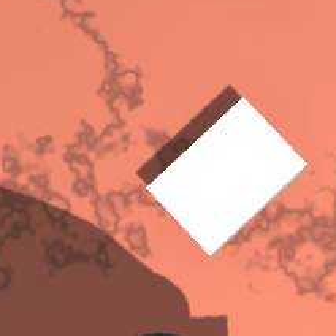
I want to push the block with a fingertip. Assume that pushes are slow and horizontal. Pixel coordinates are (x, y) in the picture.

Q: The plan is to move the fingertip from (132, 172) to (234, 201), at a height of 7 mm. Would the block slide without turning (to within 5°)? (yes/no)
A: no
